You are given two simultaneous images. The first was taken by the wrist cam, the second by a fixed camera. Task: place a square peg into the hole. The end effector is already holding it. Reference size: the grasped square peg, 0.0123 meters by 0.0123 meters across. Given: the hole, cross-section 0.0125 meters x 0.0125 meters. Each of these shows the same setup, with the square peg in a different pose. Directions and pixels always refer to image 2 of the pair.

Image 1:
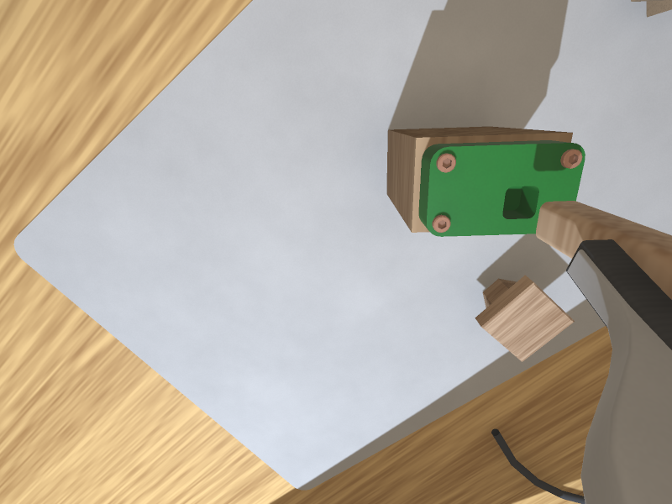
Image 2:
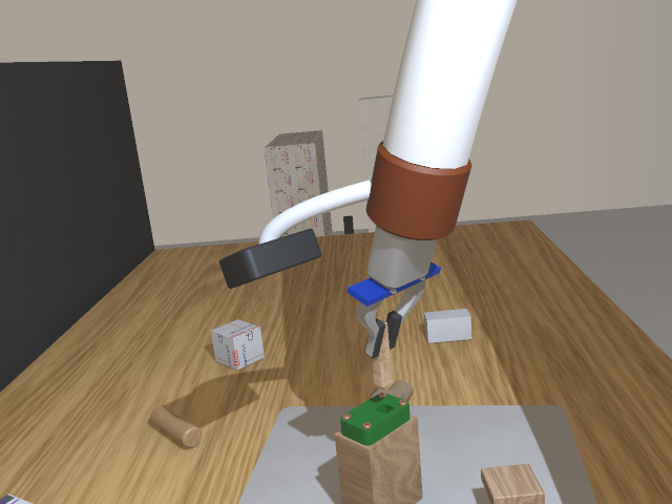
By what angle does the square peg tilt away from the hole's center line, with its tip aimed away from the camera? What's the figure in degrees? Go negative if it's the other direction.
0
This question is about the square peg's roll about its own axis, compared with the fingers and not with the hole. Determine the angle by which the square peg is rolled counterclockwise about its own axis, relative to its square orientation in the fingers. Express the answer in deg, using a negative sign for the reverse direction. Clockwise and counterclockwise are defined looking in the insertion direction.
0
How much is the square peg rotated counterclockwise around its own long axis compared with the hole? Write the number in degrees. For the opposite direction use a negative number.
0
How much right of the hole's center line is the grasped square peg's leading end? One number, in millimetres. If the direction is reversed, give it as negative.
0
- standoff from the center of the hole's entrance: 23 mm

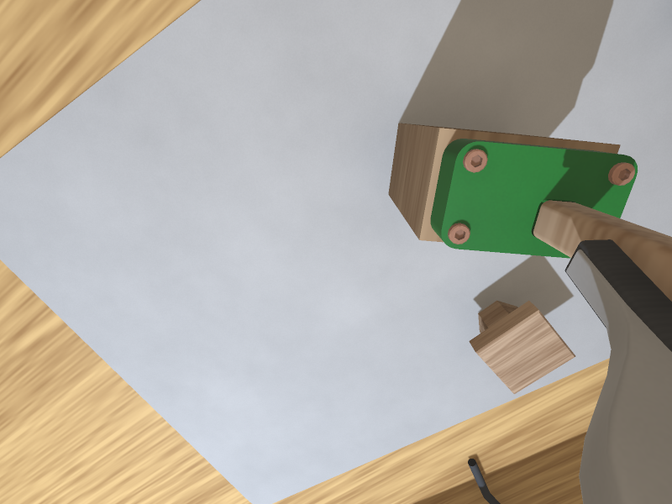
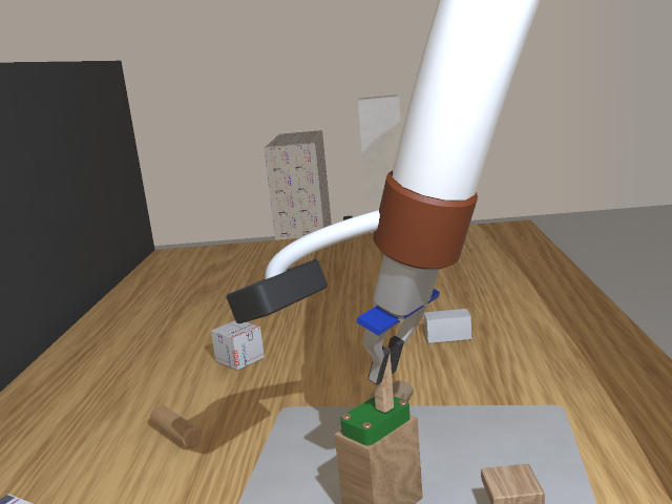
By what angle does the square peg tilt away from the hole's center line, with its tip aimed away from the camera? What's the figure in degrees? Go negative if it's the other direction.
-1
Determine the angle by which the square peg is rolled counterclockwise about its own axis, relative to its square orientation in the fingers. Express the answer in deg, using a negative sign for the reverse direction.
-7
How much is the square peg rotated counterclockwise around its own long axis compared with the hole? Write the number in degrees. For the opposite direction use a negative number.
0
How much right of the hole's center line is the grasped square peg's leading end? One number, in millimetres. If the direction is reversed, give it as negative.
0
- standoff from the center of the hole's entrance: 0 mm

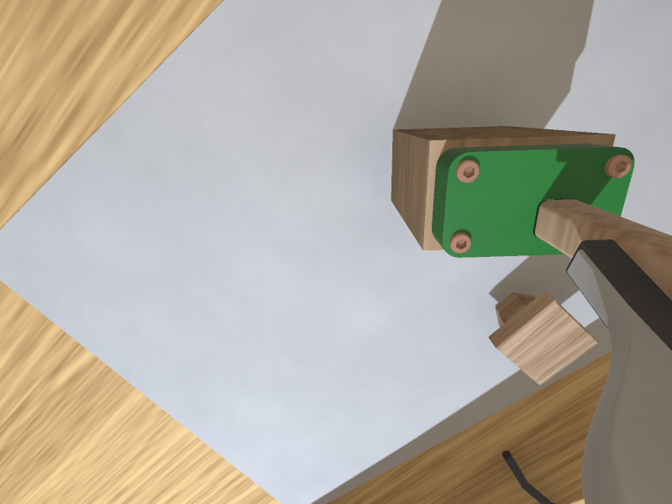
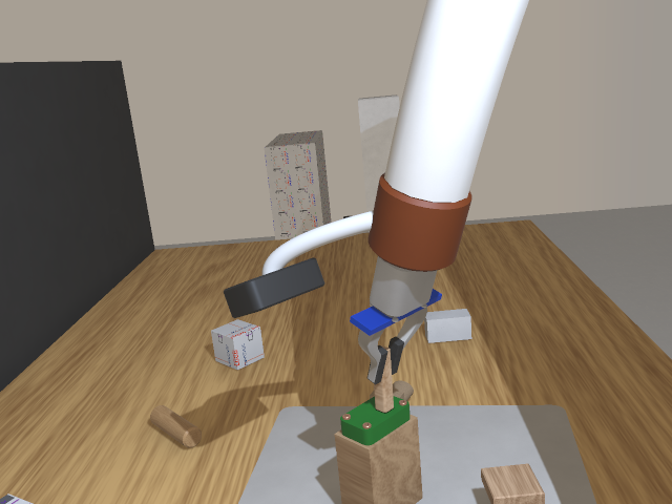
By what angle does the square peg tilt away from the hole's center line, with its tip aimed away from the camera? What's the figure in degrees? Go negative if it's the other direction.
0
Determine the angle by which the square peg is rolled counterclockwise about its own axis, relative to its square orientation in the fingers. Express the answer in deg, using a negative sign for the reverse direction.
0
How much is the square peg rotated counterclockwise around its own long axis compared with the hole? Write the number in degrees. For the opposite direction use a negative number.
0
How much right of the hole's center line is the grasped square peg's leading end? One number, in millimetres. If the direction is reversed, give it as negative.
0
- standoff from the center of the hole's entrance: 0 mm

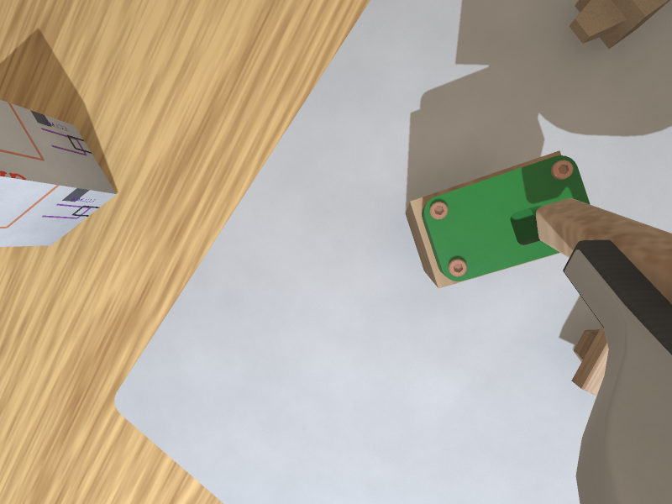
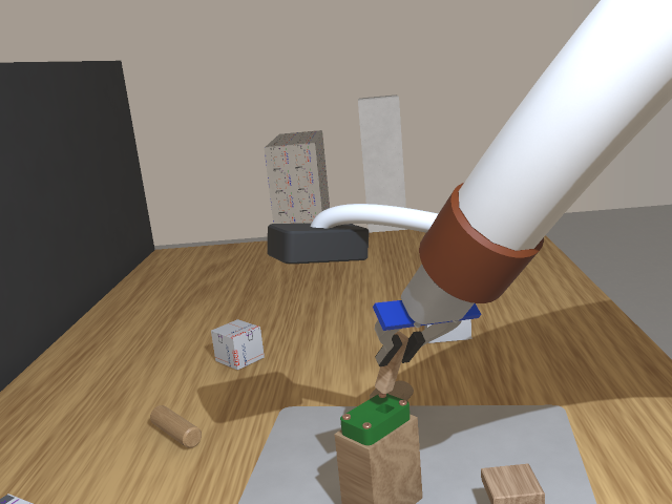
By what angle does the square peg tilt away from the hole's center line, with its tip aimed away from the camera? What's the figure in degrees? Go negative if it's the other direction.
13
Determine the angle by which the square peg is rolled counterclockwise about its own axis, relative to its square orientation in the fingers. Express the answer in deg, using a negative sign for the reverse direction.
17
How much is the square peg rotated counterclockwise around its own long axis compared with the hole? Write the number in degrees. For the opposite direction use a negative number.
-1
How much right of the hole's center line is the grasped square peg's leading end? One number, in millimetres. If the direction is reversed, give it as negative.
0
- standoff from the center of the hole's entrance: 18 mm

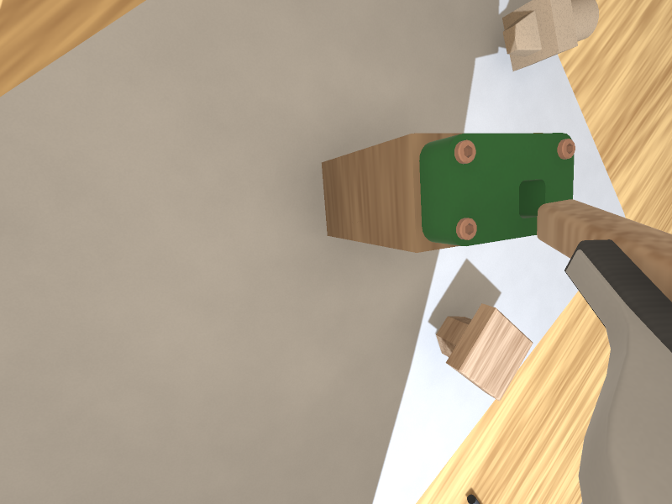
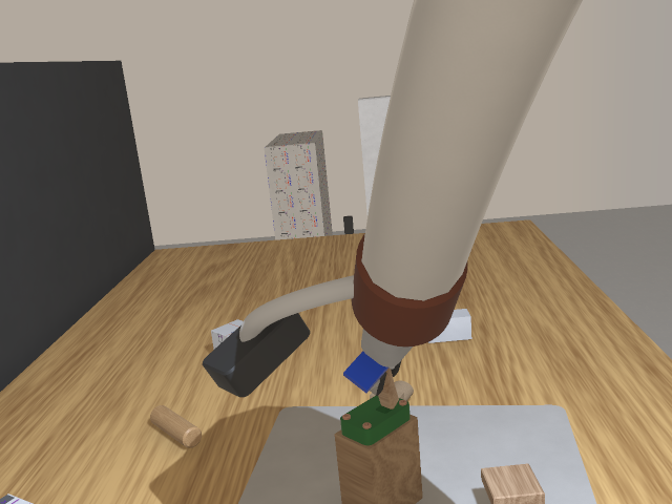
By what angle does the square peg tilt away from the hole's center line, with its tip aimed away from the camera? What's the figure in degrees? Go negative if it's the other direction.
26
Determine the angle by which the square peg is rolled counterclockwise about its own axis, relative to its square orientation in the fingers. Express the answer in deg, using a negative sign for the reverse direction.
8
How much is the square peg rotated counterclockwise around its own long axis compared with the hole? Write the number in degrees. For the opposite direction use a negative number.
8
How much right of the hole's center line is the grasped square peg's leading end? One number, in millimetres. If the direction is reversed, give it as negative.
5
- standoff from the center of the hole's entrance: 8 mm

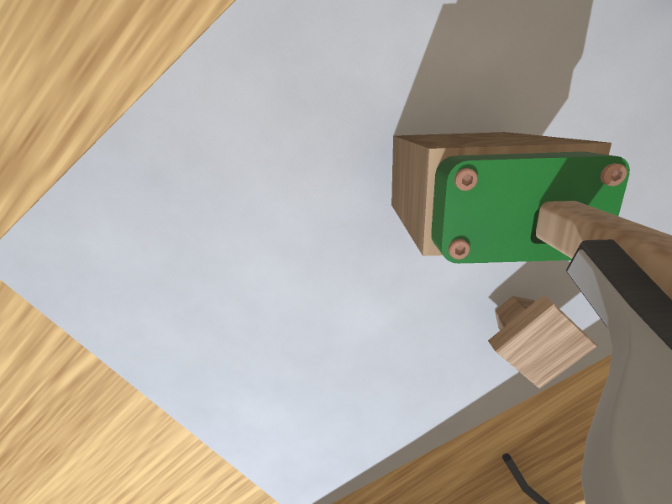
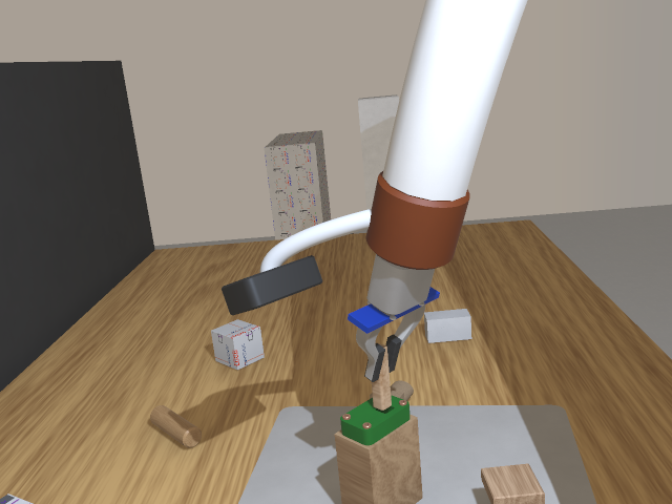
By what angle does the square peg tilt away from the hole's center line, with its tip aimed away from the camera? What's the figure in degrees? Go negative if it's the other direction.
0
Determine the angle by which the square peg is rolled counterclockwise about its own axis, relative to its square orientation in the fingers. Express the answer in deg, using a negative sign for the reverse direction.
0
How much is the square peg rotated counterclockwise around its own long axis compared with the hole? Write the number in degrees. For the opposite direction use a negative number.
0
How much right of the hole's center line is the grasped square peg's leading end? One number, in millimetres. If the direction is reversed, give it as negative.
-2
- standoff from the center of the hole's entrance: 2 mm
